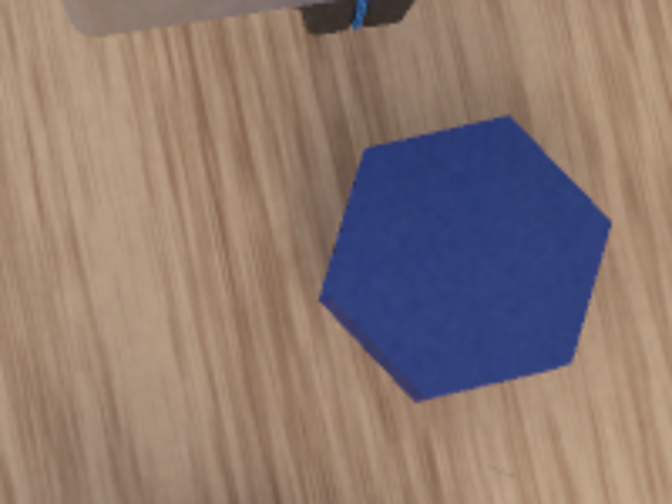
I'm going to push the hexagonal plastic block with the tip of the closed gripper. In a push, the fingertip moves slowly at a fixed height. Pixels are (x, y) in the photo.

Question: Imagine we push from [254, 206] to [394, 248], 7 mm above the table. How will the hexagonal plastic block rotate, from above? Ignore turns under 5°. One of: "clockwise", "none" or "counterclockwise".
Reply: none
